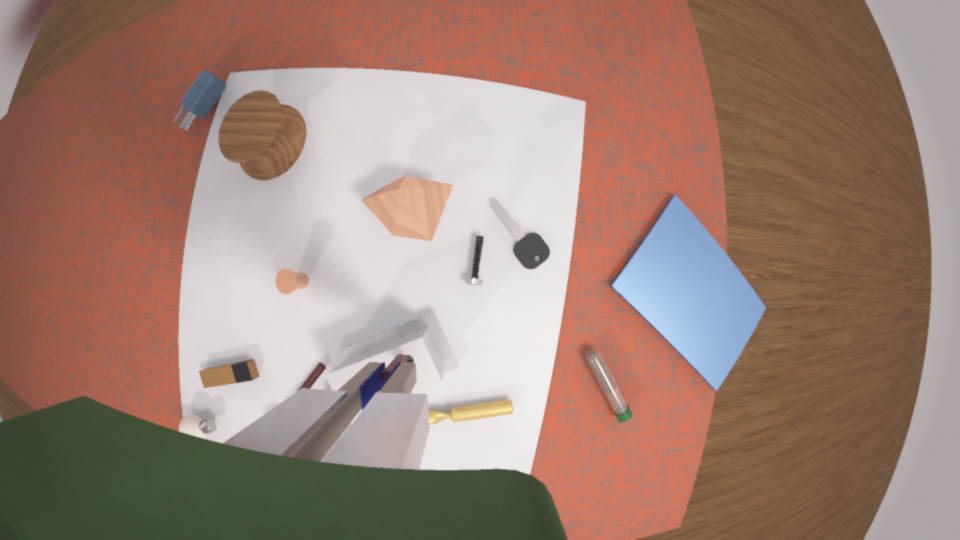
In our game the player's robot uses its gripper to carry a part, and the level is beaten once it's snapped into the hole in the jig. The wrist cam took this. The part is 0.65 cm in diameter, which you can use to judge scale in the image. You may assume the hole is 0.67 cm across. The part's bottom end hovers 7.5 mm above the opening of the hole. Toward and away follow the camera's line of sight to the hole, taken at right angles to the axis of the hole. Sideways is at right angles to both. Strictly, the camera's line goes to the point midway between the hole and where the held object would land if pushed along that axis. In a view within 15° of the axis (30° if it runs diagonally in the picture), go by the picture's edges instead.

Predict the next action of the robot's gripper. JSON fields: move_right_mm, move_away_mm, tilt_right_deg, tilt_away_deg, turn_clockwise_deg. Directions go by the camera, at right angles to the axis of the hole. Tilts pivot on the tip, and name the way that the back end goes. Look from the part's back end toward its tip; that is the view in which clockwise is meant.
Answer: {"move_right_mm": 3.3, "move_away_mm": 0.8, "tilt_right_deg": 2, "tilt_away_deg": -1, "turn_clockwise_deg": 0}
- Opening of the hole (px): (407, 360)
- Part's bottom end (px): (401, 359)
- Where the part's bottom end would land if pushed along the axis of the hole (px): (403, 356)
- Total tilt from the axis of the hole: 2°
